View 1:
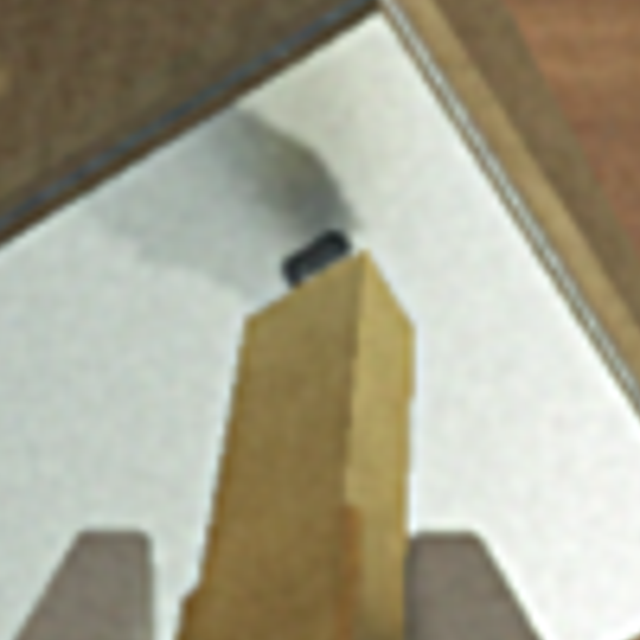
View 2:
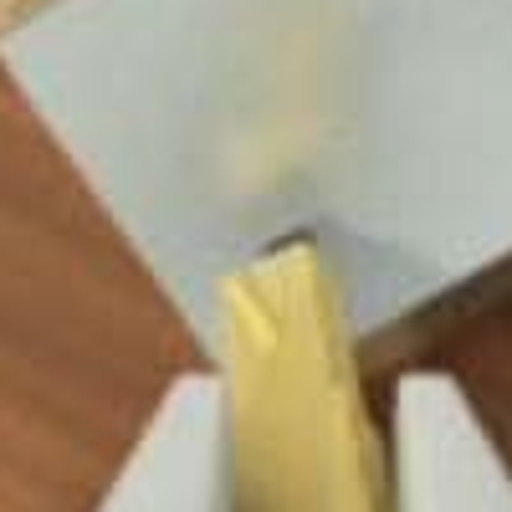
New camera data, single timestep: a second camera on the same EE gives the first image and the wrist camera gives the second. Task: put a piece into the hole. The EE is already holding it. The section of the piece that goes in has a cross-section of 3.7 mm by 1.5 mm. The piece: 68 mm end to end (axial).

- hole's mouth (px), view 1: [316, 260]
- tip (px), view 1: [335, 275]
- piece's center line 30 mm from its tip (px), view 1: [304, 559]
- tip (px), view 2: [275, 262]
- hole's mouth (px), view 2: [288, 247]
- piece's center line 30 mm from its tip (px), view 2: [298, 427]
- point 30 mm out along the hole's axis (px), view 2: [293, 419]
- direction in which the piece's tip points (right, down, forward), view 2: [-0.07, -0.25, 0.97]
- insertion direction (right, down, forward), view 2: [-0.02, -0.28, 0.96]
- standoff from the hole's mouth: 2.6 mm
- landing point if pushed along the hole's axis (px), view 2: [275, 250]
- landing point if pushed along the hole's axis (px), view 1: [335, 257]
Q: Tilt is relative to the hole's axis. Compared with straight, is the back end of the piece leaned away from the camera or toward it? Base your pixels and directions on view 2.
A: Toward the camera
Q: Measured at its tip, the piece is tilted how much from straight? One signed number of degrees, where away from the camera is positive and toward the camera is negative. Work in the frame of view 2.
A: +2°
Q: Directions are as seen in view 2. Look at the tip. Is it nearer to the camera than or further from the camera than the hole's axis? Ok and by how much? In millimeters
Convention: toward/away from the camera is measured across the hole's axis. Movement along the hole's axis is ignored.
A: further, 0.2 mm
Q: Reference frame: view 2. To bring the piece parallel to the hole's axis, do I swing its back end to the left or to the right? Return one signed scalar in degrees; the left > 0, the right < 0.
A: 3
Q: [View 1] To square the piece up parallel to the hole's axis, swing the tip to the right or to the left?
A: left
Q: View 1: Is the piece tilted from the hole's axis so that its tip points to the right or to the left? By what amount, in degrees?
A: right, 3°
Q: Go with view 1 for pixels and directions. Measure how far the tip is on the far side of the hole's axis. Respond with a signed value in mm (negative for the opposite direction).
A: -0.2
